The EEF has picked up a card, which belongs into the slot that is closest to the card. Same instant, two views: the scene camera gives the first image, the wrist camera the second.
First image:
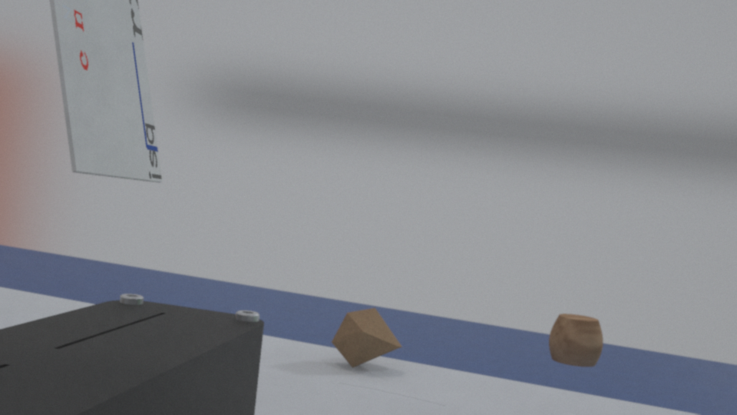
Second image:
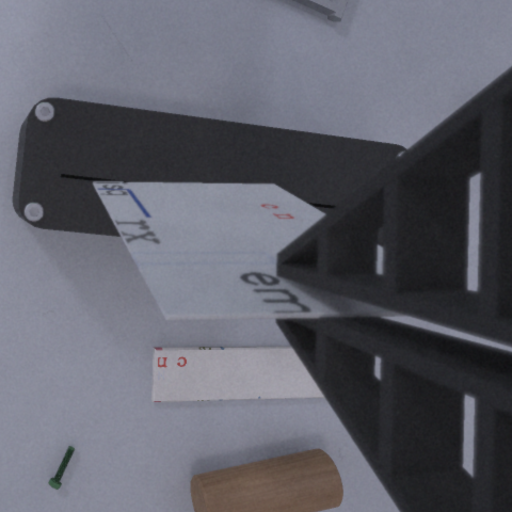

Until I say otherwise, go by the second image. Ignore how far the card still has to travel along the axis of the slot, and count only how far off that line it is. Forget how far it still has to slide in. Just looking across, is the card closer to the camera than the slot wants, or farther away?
farther away
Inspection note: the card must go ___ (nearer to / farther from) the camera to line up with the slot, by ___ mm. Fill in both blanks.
Nearer to, 5 mm
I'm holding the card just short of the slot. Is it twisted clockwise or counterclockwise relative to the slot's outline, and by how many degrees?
Counterclockwise, 6.0 degrees.
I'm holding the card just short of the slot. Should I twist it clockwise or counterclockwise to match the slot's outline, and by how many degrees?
Clockwise, 6.0 degrees.
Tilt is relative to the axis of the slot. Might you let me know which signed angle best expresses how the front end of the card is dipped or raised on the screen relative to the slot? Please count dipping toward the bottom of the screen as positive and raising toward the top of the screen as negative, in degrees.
-14.4°
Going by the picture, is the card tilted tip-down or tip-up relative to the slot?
tip-up
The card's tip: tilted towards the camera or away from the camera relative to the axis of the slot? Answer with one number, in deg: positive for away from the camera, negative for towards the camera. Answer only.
3.1
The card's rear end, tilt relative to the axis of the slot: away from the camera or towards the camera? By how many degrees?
towards, 3.1 deg
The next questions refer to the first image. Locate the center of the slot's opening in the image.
(117, 328)
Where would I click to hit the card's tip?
(123, 178)
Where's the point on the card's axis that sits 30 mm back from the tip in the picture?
(105, 48)
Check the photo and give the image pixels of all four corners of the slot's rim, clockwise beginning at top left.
(55, 347), (160, 313), (164, 313), (61, 348)
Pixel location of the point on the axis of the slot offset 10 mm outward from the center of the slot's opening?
(121, 286)
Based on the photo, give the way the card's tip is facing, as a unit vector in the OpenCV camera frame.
[0.14, 0.99, -0.02]
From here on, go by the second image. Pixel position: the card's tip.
(185, 184)
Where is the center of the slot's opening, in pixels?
(138, 184)
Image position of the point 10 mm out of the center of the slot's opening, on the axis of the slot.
(145, 184)
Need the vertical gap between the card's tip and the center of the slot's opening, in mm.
36 mm
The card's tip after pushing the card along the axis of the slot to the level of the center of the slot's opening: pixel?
(151, 185)
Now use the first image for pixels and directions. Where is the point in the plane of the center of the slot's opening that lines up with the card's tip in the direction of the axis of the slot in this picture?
(107, 331)
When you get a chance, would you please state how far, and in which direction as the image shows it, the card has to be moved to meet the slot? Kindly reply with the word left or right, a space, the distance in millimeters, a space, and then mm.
right 2 mm
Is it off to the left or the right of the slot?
left
